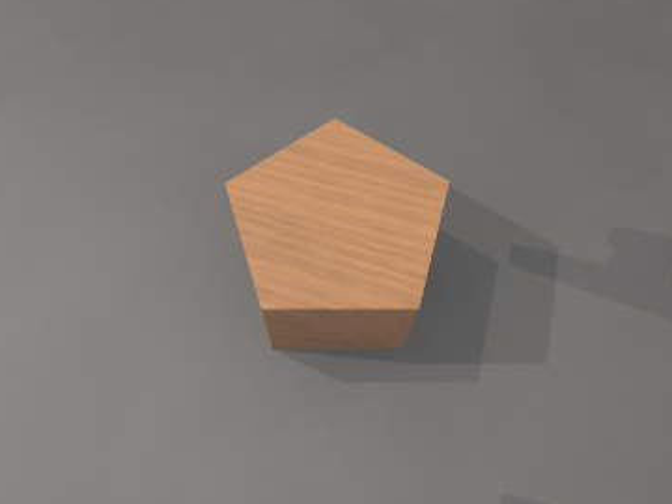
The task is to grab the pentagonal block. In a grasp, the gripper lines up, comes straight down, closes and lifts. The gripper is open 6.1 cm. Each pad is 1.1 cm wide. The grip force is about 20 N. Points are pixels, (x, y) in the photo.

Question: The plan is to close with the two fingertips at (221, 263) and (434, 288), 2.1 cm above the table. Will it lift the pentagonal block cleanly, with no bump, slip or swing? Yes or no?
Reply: Yes
